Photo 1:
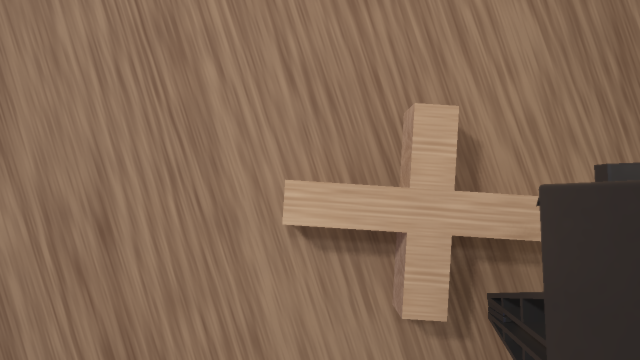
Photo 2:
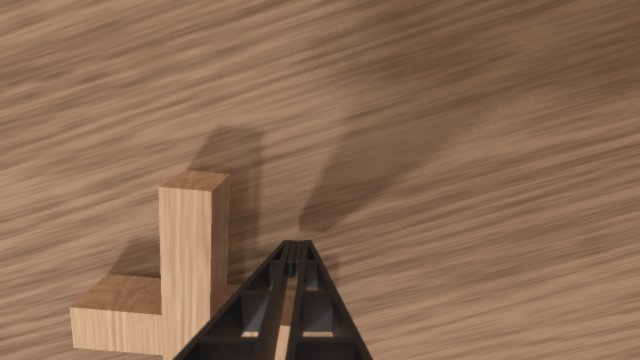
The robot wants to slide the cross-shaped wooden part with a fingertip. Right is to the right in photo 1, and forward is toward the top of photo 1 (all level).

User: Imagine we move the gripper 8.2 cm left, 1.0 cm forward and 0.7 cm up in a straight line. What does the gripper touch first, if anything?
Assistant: The cross-shaped wooden part
